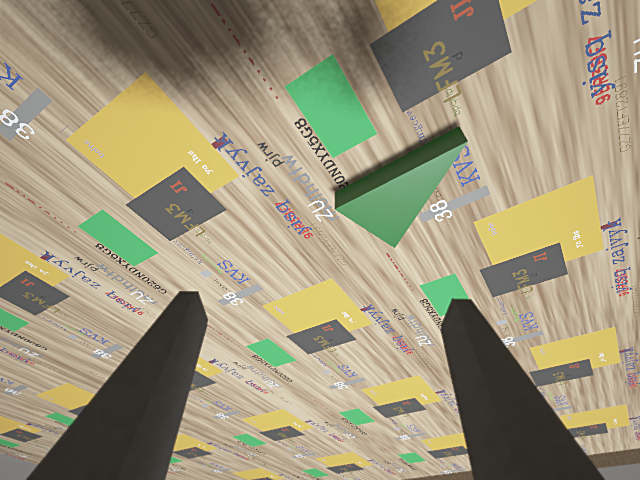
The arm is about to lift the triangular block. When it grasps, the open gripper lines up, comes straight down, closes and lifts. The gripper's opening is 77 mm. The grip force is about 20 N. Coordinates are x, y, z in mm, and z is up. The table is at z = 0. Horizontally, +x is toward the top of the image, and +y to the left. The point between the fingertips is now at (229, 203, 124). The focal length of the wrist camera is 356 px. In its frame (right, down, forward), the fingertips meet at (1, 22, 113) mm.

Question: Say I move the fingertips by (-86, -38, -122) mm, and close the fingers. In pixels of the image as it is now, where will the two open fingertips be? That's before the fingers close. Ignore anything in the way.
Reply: (326, 244) and (432, 247)

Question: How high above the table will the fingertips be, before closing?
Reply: 2 mm

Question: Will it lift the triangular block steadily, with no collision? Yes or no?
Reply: No

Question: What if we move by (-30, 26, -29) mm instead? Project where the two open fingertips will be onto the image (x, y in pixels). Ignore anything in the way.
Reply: (177, 291) and (353, 296)

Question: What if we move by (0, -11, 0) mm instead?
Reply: (236, 305) and (480, 312)
